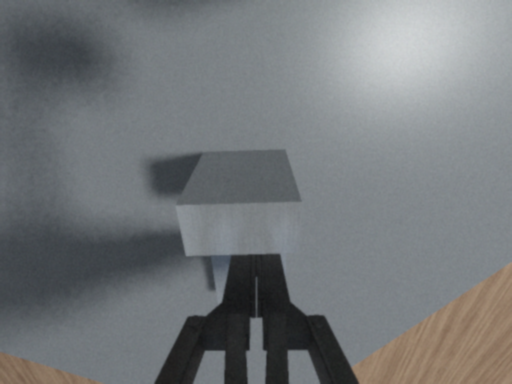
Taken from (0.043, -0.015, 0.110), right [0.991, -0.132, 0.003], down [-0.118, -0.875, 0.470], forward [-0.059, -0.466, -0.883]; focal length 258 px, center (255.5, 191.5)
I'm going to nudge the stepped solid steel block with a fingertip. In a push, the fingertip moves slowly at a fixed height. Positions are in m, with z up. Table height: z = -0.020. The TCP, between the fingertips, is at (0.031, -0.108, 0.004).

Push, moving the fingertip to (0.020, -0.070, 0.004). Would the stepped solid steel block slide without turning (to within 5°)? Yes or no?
Yes

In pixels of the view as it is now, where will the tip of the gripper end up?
(222, 195)

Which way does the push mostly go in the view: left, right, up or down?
up

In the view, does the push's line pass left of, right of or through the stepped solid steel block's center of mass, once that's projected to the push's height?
Through it
